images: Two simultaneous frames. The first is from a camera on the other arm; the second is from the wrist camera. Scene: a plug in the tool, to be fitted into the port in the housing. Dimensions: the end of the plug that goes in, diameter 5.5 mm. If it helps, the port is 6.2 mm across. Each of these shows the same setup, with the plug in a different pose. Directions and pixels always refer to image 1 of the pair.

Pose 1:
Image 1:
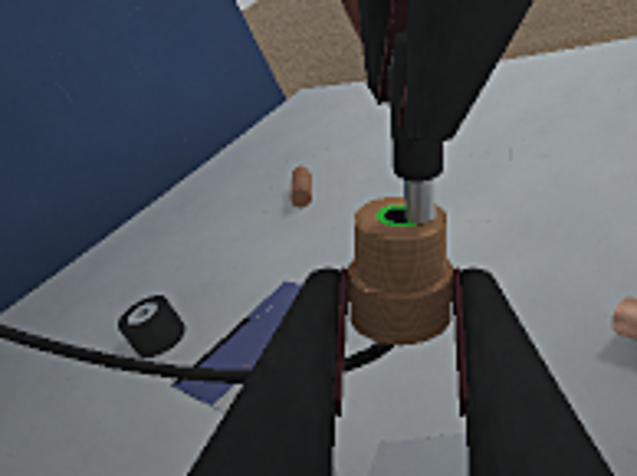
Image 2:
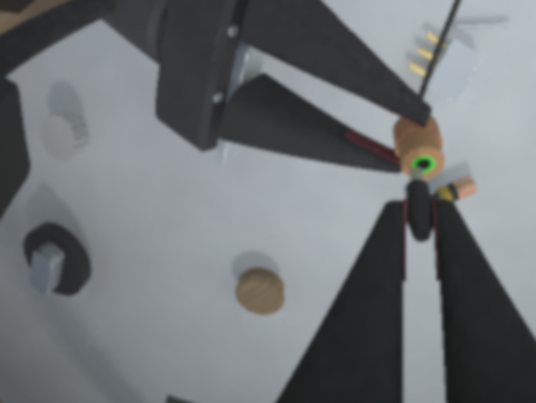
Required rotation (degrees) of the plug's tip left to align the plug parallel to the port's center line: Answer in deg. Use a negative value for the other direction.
2
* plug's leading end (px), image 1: [420, 218]
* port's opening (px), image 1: [400, 215]
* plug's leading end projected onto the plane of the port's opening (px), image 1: [420, 220]
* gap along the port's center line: 0 mm

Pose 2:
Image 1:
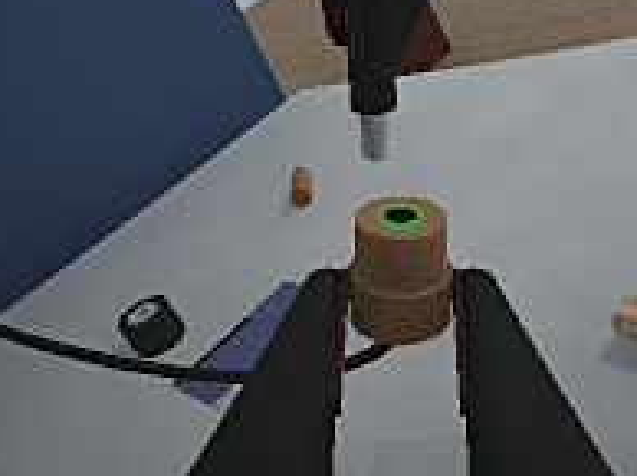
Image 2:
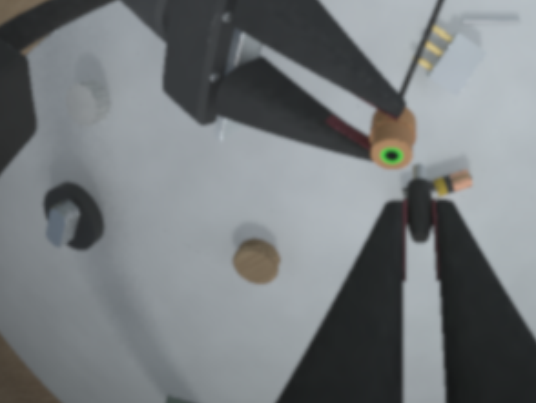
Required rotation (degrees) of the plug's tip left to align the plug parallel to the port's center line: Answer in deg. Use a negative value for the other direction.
2
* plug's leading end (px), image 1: [376, 158]
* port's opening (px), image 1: [400, 215]
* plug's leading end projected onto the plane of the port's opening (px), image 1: [376, 192]
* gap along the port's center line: 8 mm

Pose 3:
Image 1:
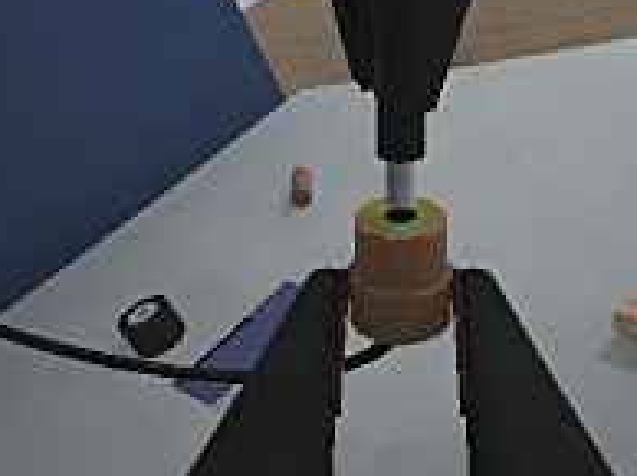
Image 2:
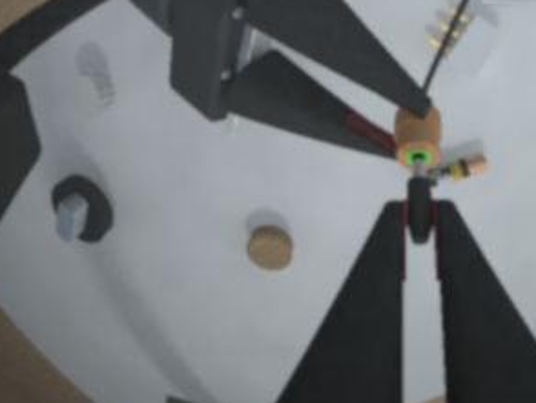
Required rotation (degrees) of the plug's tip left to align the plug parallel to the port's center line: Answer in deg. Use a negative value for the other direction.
0
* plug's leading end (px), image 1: [400, 206]
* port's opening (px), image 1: [400, 215]
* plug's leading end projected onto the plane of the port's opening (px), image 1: [400, 215]
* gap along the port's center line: 2 mm

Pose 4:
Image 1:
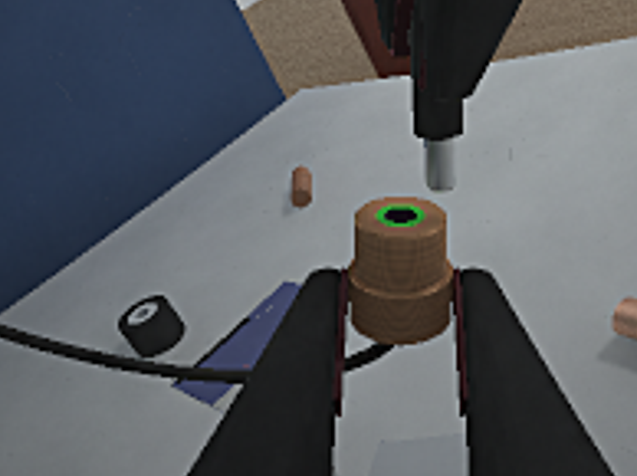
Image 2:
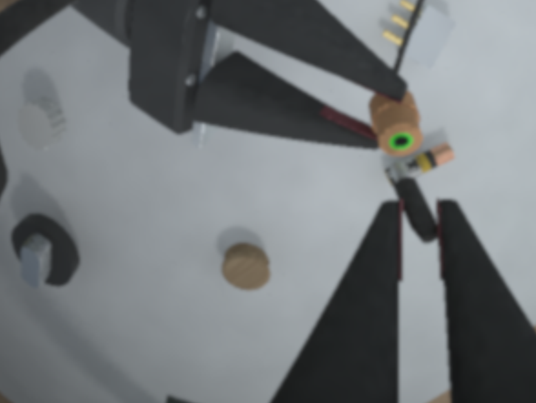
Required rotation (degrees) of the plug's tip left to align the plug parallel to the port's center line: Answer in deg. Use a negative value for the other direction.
3
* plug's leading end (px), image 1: [441, 189]
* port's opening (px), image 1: [400, 215]
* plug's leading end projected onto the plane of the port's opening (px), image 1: [440, 216]
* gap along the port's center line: 6 mm

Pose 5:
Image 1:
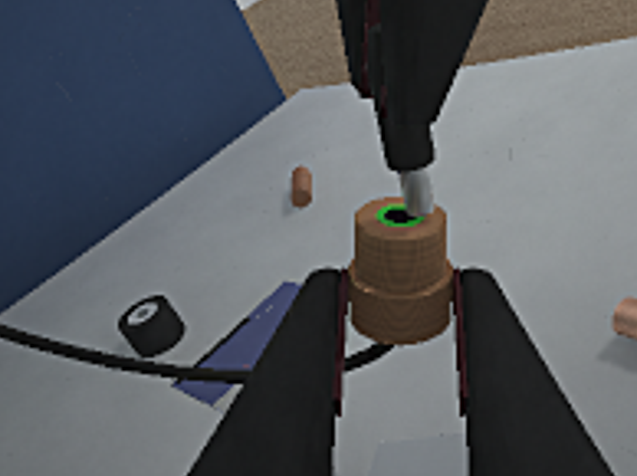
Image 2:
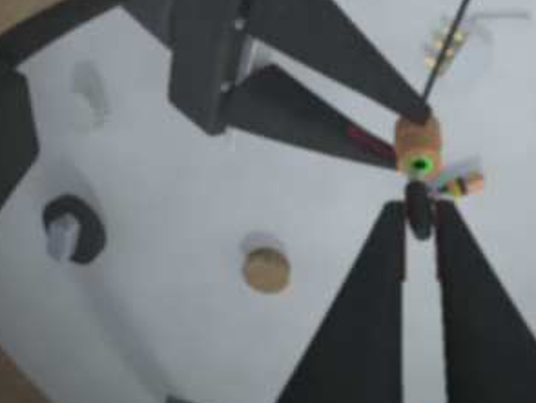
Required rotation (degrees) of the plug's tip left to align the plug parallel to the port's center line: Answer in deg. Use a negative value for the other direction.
10
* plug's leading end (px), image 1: [421, 212]
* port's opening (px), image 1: [400, 215]
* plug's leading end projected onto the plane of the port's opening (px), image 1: [421, 218]
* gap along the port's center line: 1 mm
